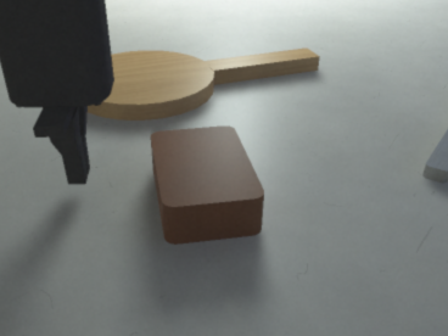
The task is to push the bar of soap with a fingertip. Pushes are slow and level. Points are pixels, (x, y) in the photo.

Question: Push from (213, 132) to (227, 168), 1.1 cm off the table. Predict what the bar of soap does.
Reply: It slides, and turns clockwise by about 20° (seen from above).
